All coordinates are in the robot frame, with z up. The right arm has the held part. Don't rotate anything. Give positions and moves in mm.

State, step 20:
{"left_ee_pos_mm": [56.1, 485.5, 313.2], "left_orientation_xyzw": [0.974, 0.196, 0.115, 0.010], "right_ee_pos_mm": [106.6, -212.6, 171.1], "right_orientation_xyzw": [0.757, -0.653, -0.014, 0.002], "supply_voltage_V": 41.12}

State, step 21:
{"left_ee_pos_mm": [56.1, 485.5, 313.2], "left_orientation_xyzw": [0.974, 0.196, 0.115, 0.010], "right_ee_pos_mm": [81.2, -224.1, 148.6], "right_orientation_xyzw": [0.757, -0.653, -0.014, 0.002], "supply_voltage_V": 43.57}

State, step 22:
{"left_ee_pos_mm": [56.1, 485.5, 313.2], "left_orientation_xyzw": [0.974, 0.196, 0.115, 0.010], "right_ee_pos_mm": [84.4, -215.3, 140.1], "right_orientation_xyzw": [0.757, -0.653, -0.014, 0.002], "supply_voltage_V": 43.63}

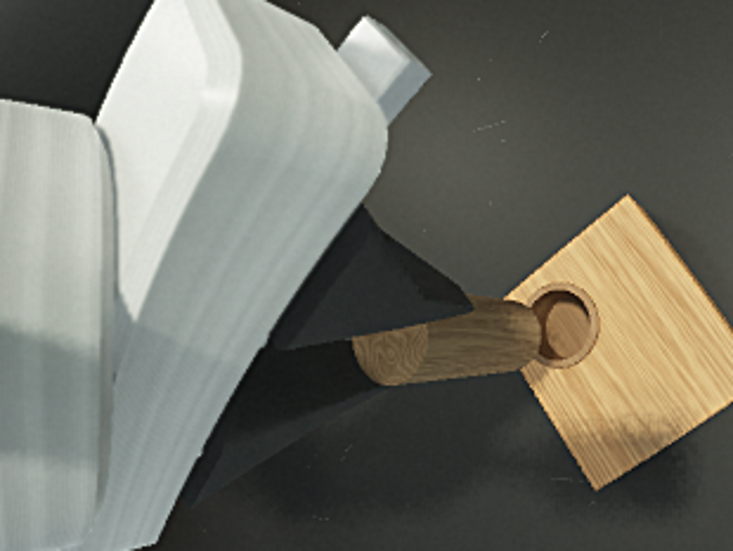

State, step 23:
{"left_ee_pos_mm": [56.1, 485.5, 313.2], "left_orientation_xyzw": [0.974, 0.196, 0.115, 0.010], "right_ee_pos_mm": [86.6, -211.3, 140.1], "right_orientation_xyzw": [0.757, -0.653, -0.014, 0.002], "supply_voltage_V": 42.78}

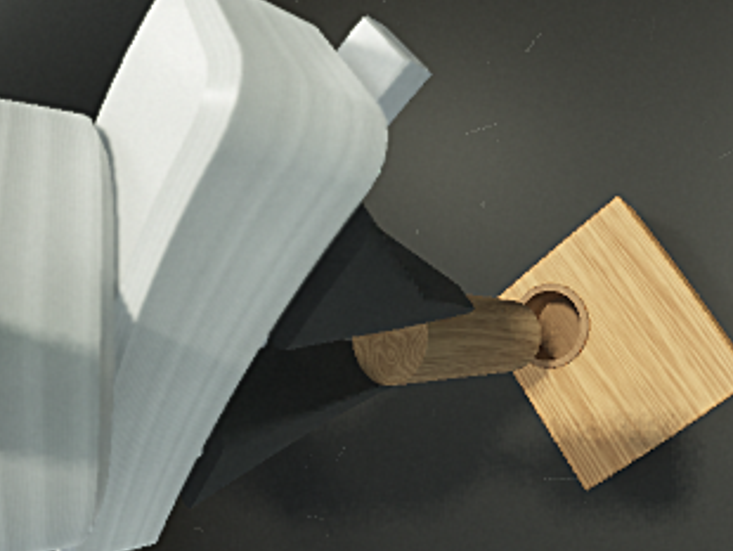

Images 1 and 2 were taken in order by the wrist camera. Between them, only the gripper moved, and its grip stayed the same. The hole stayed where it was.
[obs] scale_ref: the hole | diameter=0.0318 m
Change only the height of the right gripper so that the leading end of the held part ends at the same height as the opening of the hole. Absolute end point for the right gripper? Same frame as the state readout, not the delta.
[86.6, -211.3, 99.9]

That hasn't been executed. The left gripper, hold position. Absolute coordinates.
[56.1, 485.5, 313.2]
